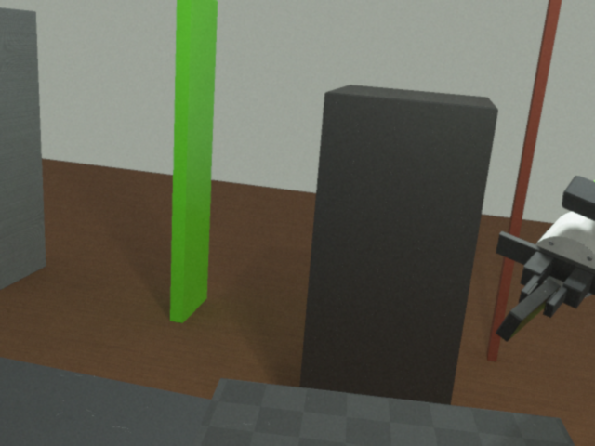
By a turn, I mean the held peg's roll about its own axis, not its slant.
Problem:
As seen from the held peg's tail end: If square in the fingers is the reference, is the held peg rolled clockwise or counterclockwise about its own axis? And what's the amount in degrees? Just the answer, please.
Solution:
Counterclockwise, 13°
